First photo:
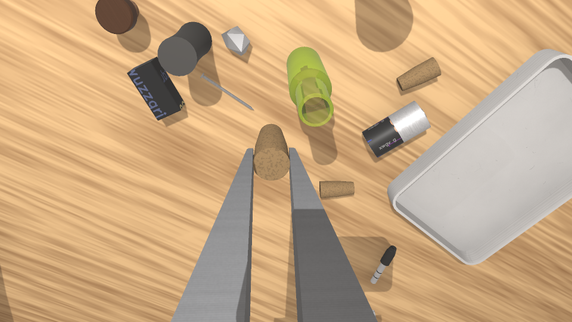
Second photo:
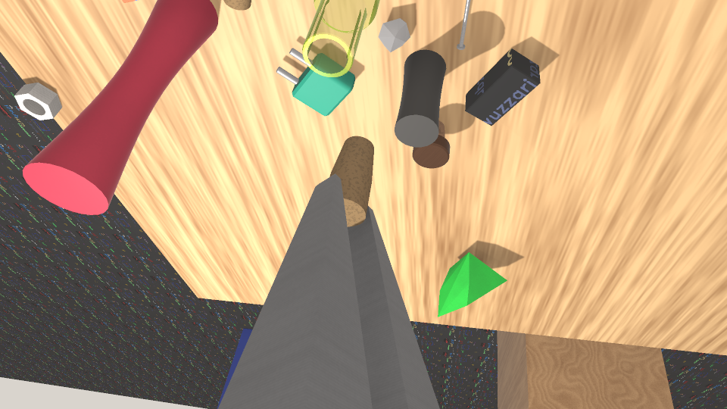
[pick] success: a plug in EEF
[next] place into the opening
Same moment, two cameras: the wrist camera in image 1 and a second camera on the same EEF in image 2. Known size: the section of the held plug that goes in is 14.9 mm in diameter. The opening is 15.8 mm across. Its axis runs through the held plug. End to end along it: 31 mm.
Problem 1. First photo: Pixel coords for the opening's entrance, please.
[315, 110]
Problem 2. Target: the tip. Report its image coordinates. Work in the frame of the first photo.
[271, 134]
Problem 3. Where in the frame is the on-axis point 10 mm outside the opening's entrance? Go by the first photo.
[317, 117]
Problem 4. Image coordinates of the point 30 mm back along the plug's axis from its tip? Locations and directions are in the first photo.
[271, 163]
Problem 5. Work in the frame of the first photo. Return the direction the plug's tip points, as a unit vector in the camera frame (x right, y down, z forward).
[-0.04, -0.47, 0.88]
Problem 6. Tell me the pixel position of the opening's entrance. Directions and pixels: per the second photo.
[327, 56]
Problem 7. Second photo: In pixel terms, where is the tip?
[359, 147]
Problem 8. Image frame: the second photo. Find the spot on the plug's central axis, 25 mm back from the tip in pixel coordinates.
[346, 198]
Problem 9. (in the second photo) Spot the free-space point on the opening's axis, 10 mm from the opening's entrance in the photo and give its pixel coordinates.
[321, 72]
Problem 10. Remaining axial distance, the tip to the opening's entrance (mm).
27.7 mm
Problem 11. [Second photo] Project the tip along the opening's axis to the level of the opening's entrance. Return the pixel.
[370, 98]
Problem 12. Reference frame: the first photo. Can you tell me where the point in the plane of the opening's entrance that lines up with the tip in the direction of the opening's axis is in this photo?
[271, 114]
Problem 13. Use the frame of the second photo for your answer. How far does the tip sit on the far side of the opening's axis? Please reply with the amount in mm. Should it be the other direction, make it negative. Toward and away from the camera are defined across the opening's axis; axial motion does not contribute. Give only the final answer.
+13.9
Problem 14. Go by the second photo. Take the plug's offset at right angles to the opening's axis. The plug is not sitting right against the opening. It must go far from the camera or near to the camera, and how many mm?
Near to the camera, by 13.9 mm.
